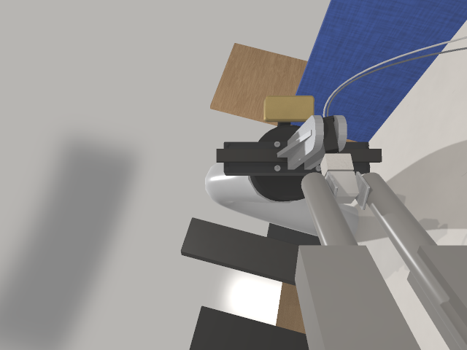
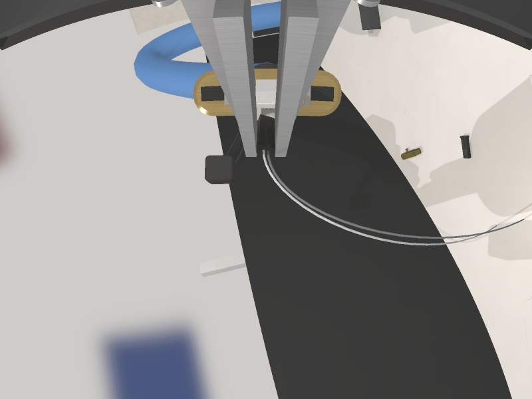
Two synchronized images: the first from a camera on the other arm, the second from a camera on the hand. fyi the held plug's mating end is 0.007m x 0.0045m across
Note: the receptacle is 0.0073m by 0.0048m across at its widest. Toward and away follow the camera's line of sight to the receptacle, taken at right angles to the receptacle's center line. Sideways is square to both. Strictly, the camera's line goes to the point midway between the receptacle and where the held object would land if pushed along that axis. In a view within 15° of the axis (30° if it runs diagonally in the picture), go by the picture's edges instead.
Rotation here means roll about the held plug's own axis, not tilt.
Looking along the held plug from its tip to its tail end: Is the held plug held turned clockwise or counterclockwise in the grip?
counterclockwise

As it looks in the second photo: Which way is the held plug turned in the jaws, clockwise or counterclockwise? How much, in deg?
clockwise, 19 degrees

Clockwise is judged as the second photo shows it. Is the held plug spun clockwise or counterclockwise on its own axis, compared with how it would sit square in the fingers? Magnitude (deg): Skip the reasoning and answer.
clockwise, 19 degrees
